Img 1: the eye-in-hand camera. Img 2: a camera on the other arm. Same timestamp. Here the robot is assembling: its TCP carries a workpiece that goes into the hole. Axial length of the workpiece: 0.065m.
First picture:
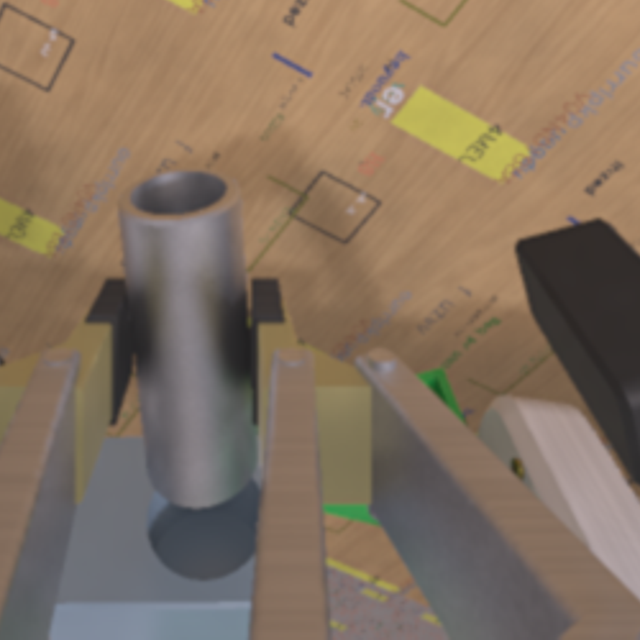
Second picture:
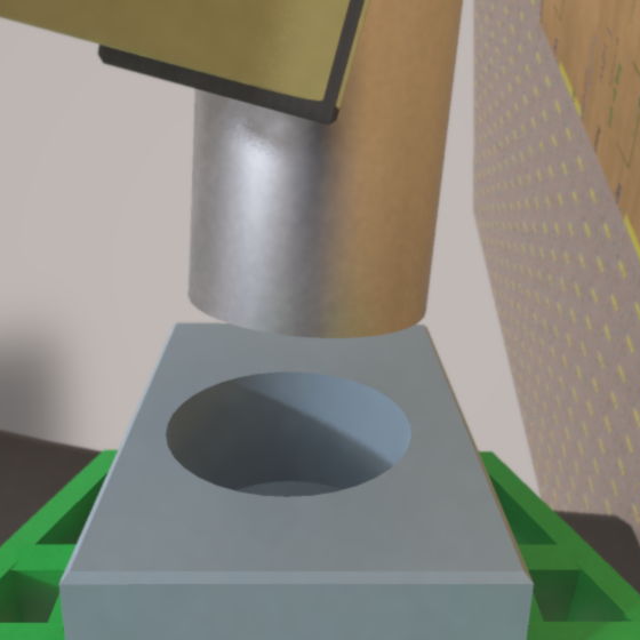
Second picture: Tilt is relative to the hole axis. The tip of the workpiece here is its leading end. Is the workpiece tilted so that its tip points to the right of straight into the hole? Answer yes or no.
no
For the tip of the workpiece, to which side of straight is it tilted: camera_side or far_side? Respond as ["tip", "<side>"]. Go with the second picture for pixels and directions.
["tip", "camera_side"]
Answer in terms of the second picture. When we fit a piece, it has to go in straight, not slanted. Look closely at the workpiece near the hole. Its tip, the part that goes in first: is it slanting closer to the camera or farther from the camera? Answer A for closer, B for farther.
A
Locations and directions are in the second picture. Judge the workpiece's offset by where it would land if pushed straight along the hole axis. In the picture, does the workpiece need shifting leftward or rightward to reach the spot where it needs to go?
It needs shifting leftward.
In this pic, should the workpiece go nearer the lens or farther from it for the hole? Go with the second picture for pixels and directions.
Nearer
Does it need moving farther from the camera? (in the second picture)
No.
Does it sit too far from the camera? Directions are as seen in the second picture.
Yes.
